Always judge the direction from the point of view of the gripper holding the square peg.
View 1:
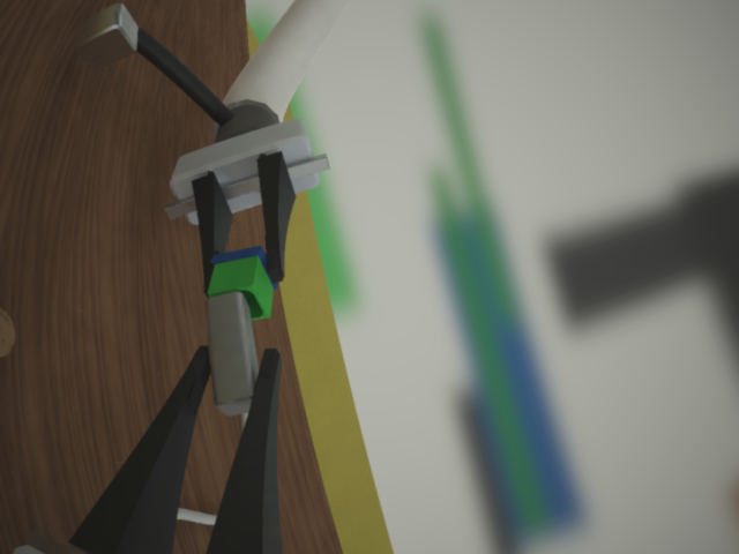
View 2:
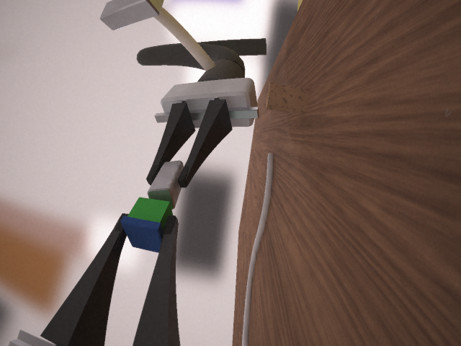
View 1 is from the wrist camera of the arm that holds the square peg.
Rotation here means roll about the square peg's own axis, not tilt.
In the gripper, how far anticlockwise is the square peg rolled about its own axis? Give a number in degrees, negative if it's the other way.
-0.8
